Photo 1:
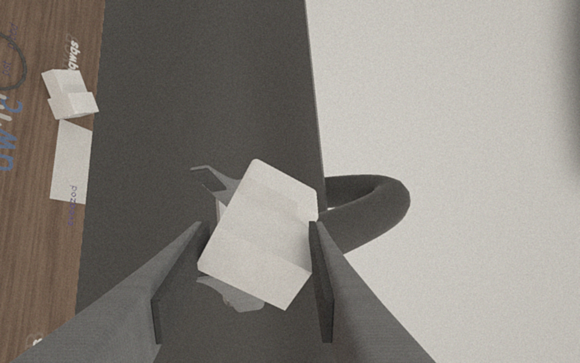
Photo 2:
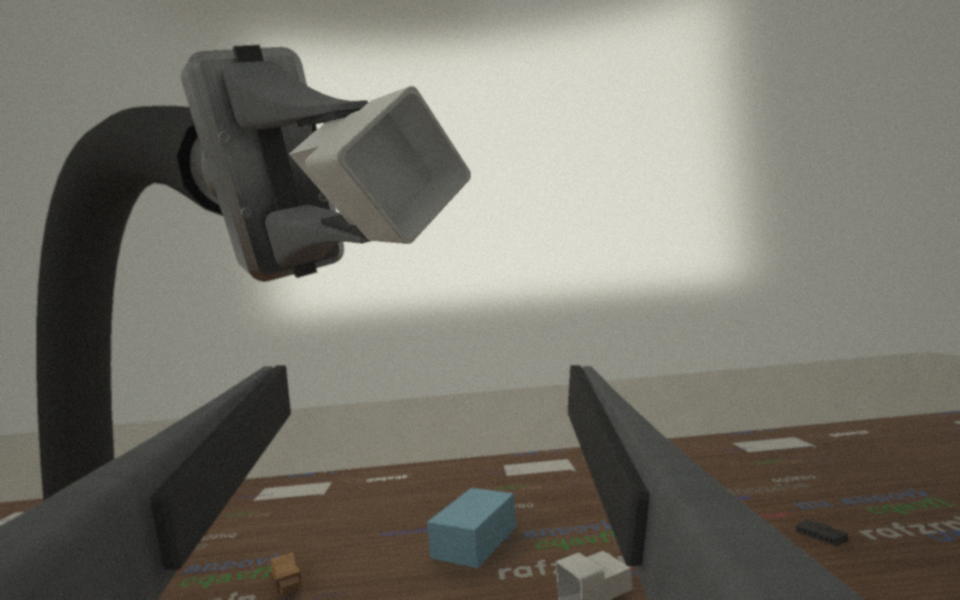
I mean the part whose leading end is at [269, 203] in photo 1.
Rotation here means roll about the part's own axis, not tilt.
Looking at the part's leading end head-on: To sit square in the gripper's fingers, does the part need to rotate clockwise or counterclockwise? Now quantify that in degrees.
29° clockwise
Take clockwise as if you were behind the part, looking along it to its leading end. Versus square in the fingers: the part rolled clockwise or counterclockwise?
Clockwise
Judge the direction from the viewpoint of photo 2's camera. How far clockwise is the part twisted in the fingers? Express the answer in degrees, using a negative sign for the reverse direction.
-29
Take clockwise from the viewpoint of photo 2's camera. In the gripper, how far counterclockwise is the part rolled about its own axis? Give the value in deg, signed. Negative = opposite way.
29
